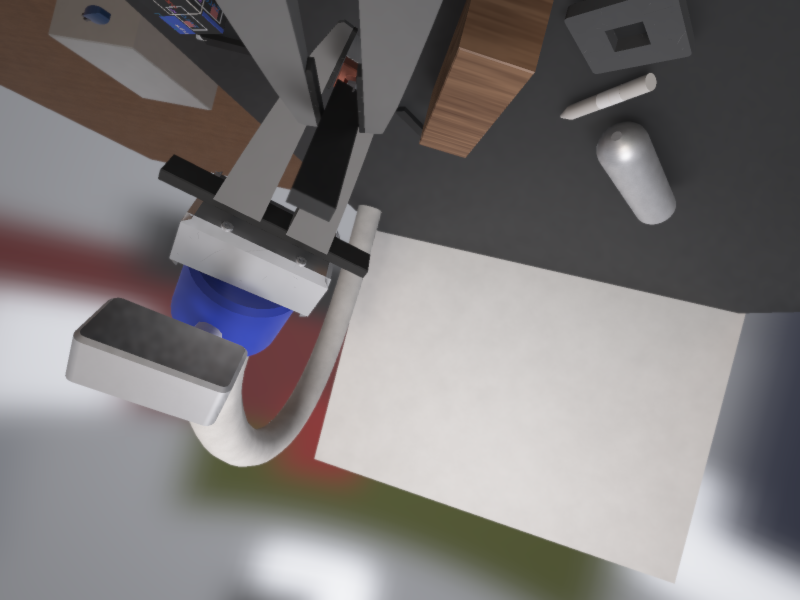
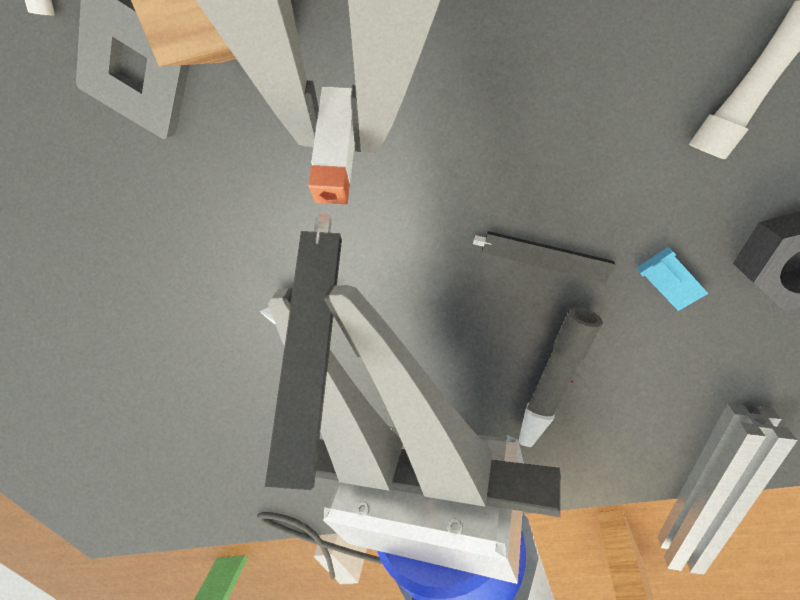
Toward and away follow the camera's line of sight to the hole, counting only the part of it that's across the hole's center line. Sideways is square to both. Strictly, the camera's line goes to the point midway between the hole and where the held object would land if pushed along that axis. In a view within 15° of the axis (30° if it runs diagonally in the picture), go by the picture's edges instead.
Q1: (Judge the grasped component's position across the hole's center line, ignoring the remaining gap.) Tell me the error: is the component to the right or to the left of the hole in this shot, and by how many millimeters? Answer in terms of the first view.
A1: To the right, 0.9 millimeters
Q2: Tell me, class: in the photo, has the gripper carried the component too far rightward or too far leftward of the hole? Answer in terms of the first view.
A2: It has carried it too far rightward.
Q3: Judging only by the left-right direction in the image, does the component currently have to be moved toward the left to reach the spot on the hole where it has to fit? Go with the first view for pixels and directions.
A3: Yes
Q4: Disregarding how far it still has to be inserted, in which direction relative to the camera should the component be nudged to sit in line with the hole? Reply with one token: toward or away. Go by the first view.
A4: away
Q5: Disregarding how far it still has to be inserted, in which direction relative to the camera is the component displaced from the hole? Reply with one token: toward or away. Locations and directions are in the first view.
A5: toward
